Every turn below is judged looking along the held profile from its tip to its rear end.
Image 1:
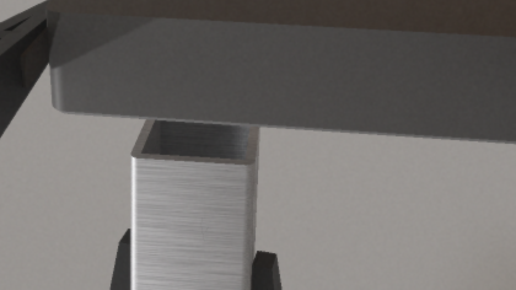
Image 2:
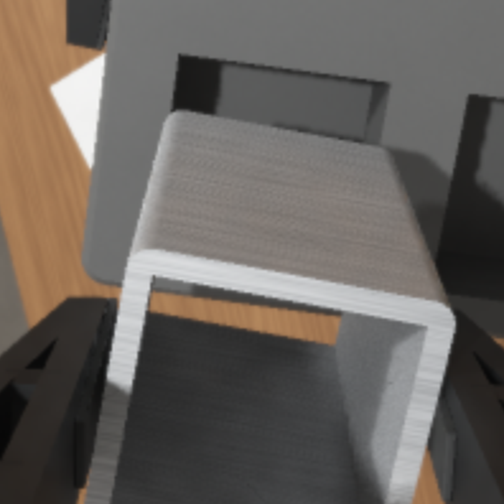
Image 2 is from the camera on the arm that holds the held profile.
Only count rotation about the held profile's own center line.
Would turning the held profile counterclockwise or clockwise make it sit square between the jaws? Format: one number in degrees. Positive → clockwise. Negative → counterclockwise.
9
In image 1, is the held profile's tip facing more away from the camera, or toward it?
toward
